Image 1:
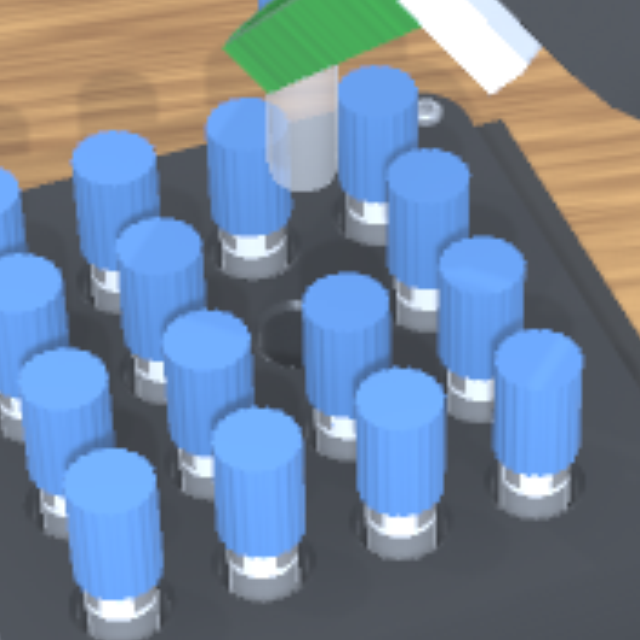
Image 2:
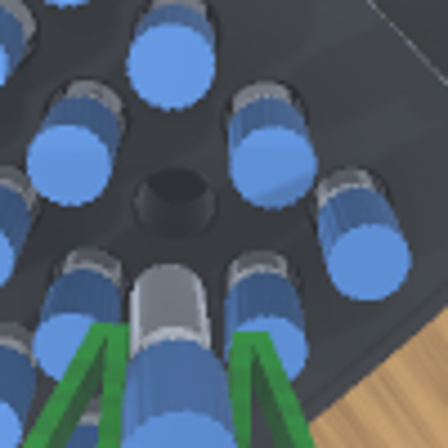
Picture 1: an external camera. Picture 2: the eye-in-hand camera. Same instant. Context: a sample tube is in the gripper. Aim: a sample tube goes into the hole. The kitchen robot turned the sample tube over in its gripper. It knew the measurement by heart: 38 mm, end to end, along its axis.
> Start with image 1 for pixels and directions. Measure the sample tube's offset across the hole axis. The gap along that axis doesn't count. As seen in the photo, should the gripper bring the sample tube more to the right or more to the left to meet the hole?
It should bring it more to the left.

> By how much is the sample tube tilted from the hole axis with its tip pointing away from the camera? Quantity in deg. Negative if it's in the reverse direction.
-3

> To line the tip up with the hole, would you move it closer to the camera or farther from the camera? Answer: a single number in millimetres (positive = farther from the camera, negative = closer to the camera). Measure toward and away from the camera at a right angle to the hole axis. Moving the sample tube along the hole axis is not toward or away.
0.6

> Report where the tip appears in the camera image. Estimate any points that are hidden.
(302, 172)

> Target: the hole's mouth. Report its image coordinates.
(300, 333)

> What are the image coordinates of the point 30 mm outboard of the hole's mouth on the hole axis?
(293, 159)

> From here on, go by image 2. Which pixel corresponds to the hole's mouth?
(175, 205)

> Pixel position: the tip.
(168, 293)

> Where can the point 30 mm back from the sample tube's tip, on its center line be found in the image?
(177, 416)

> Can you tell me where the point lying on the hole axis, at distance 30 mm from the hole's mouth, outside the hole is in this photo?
(168, 288)

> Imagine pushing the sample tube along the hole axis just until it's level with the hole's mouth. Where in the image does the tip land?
(174, 214)

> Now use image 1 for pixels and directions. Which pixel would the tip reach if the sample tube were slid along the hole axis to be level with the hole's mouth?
(309, 336)
